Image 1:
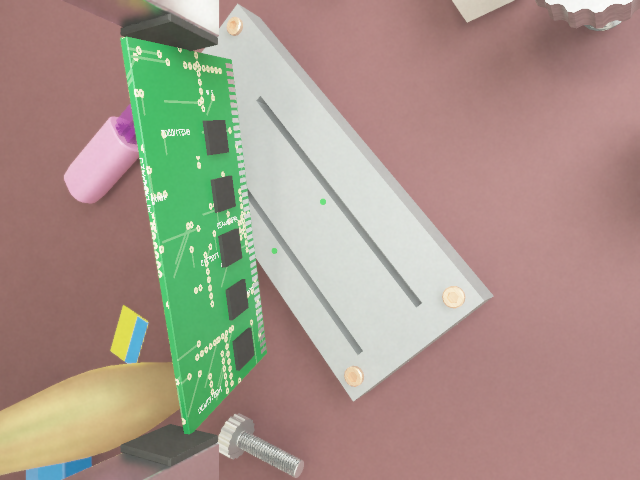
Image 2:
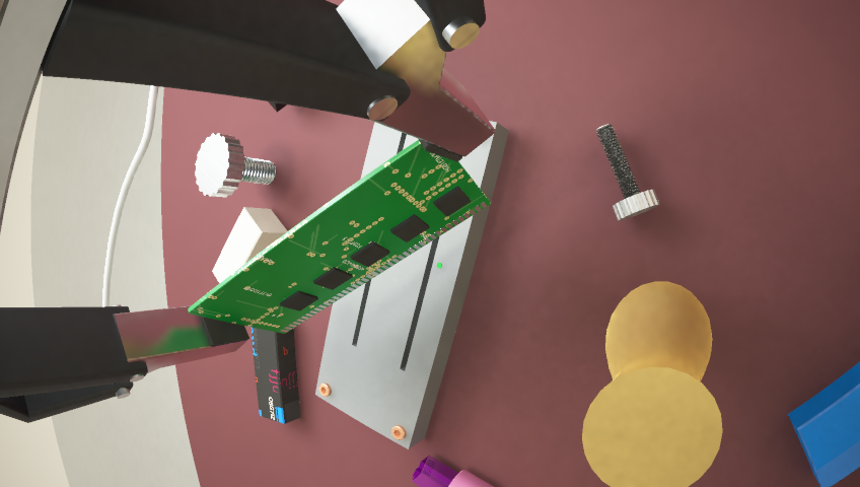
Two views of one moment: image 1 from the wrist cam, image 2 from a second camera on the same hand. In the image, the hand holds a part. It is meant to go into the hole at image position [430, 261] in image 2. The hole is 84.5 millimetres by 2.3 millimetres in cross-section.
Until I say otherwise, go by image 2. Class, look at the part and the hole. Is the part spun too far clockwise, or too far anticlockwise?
clockwise
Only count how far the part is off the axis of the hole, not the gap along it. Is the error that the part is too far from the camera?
Yes
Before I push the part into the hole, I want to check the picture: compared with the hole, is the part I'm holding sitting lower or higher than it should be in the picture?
lower
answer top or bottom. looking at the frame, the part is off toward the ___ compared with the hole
bottom
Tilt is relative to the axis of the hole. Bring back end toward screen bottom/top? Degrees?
Toward screen bottom, 16°
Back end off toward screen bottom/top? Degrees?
Toward screen top, 16°
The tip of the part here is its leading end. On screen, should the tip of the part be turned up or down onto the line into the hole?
up
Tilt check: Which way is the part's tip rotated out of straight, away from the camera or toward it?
The tip is rotated 6° away from the camera.
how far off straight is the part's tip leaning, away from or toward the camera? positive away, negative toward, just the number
+6°
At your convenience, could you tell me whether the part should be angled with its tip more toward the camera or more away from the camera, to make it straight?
Toward
